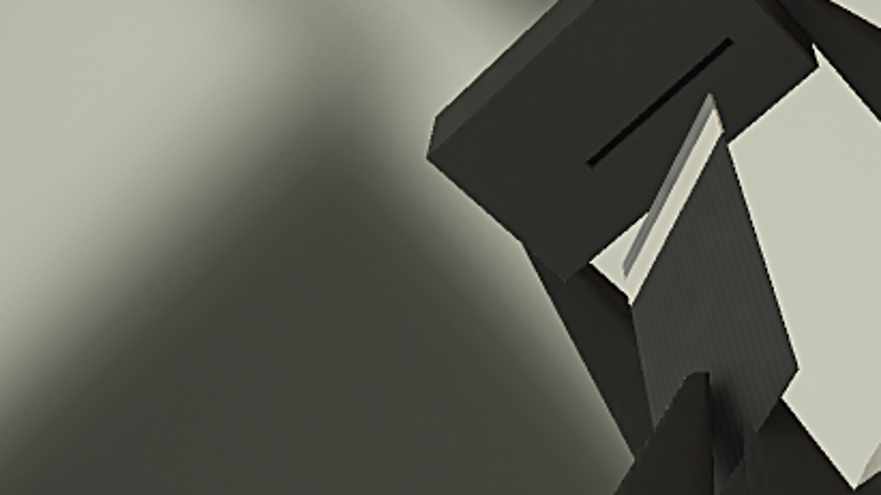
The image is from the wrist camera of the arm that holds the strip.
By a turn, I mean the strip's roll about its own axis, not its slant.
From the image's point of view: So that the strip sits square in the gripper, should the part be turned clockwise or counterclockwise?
Counterclockwise
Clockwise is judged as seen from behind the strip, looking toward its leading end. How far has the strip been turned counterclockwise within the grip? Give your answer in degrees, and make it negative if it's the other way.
-28.6
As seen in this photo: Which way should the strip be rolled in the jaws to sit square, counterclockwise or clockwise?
Counterclockwise
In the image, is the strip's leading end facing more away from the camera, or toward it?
Away
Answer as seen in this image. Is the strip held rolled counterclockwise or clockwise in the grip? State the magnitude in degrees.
Clockwise, 28.6°
